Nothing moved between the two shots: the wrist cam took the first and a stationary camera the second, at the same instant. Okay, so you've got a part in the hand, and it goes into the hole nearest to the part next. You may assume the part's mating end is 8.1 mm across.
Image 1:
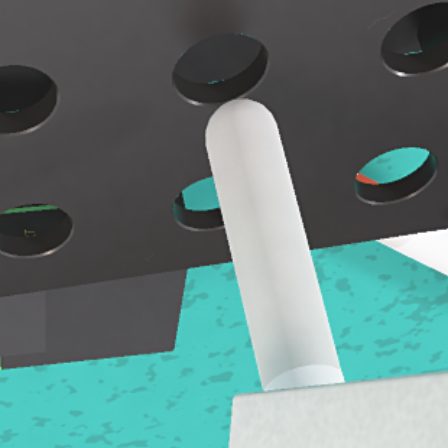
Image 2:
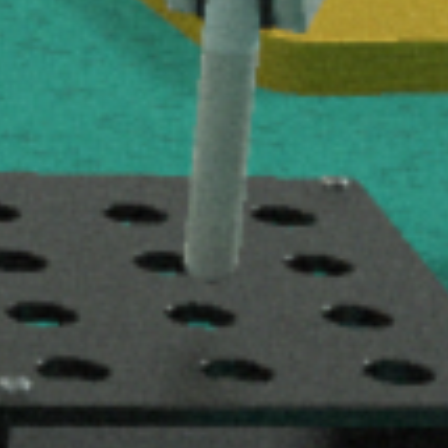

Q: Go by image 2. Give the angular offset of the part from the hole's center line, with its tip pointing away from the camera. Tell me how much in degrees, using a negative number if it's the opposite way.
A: 0
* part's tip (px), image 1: (234, 109)
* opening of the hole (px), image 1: (220, 71)
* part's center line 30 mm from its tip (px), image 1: (290, 334)
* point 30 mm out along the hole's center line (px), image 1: (274, 290)
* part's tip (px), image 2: (209, 282)
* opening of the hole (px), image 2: (201, 314)
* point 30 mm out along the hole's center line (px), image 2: (218, 122)
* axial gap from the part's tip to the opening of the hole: 5.3 mm
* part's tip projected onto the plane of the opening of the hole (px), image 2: (205, 315)
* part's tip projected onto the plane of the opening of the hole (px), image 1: (225, 73)

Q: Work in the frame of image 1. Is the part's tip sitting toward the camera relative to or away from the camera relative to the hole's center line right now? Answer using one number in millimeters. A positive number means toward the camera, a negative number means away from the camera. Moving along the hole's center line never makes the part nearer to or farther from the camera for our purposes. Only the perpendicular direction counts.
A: -0.5
